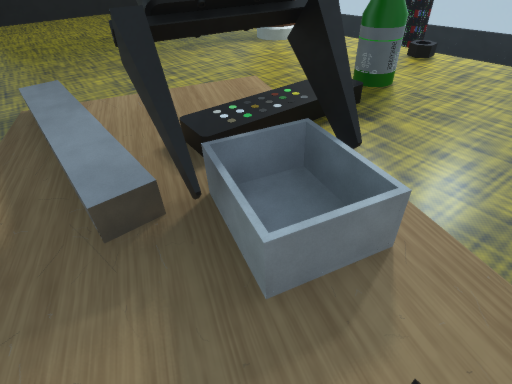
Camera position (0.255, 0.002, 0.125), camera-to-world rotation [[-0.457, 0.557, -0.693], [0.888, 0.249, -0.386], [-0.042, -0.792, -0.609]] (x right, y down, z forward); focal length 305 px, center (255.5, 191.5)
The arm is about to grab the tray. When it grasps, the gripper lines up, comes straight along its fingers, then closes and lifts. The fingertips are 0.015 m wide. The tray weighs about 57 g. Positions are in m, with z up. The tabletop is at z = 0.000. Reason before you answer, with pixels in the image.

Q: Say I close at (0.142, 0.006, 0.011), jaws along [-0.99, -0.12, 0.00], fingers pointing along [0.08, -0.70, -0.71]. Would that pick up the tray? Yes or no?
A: Open fingertips: (372, 350) and (384, 191)
Their height above the table: 0.011 m
Way in: clear.
The fingers overlap it by 0.017 m from their tips.
They meet a corner or a slope.
That's too steep for friction to hold.
Answer: No
